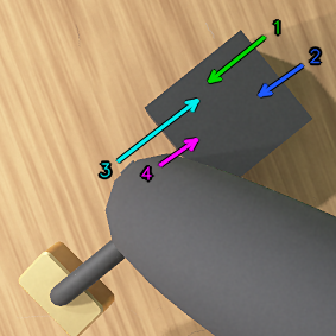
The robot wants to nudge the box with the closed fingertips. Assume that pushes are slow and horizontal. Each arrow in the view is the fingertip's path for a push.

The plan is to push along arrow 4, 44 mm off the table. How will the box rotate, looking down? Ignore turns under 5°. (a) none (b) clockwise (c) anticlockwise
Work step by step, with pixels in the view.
The push goes from (160, 164) to (196, 140).
In the view, it goes mostly right.
The center of mass is at (227, 116).
The push's line passes through the center of mass.
Pushing right, through the center of mass, slides it with almost no turn.
Answer: a
